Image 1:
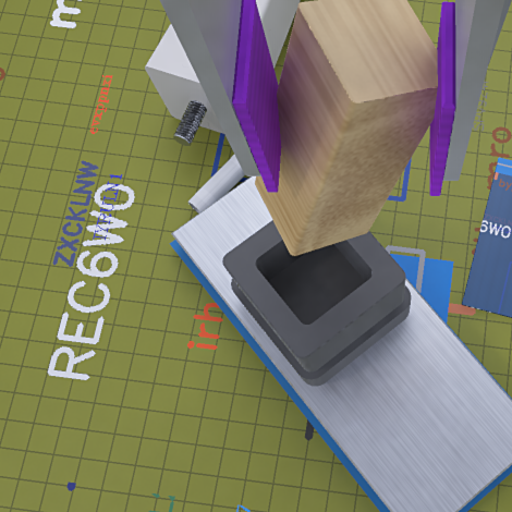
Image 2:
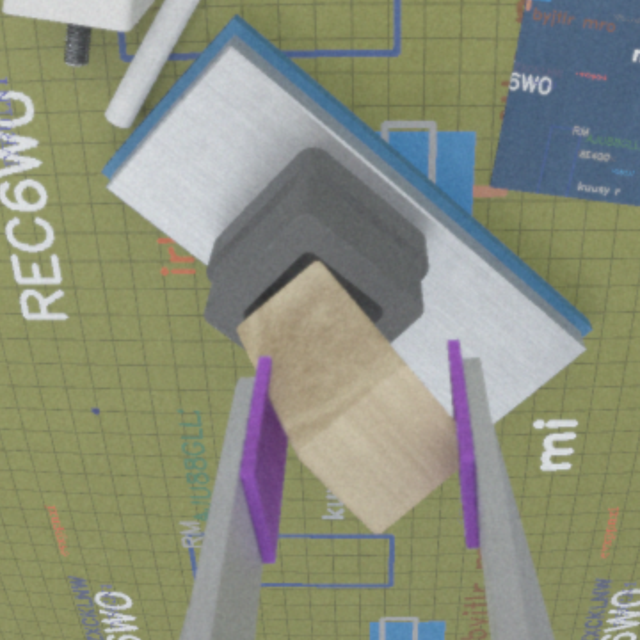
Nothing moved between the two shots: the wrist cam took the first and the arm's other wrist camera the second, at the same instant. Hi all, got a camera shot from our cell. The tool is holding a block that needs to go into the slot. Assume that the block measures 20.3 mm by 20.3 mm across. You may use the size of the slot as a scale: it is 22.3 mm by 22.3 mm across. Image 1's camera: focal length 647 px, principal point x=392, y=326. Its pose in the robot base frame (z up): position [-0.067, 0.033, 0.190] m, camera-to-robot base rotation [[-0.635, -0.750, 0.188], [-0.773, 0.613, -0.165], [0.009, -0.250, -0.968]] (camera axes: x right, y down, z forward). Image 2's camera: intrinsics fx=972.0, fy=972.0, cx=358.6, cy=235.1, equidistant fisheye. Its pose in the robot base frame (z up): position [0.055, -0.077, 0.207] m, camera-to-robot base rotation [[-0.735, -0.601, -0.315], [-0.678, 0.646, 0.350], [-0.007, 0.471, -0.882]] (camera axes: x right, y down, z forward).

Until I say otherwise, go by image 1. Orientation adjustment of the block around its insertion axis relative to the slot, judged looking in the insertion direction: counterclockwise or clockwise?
counterclockwise
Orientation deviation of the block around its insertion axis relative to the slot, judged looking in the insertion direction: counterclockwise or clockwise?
clockwise
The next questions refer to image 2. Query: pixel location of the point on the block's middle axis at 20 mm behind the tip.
x=337, y=373
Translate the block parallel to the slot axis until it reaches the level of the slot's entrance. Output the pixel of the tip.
x=313, y=280
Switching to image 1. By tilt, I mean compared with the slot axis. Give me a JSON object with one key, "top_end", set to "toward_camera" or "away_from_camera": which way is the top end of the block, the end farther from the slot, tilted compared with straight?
{"top_end": "away_from_camera"}
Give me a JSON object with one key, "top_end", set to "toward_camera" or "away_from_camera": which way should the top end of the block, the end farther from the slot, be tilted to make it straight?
{"top_end": "toward_camera"}
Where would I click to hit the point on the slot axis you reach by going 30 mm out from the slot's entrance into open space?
x=298, y=219
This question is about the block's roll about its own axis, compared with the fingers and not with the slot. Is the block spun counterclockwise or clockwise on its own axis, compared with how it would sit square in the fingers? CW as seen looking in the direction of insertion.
Counterclockwise
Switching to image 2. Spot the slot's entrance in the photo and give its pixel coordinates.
x=312, y=314
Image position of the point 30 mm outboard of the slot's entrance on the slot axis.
x=305, y=401
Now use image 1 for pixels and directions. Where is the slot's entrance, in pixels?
x=313, y=268
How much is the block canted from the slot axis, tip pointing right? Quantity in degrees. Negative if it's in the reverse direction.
-20
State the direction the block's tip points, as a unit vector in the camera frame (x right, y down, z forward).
[-0.32, 0.38, 0.87]
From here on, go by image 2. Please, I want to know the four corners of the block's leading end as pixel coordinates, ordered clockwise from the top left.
x=234, y=329, x=318, y=258, x=380, y=332, x=300, y=399
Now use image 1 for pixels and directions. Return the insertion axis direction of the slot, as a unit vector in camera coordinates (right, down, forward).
[-0.01, 0.25, 0.97]
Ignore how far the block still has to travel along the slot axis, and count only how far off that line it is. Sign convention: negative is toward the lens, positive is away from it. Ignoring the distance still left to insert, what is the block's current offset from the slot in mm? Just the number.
7.3
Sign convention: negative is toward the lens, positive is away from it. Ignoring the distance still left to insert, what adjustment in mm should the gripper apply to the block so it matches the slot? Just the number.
-7.3
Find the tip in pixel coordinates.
x=312, y=207
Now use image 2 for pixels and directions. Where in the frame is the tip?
x=309, y=331
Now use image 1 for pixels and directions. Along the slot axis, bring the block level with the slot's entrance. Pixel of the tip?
x=320, y=238
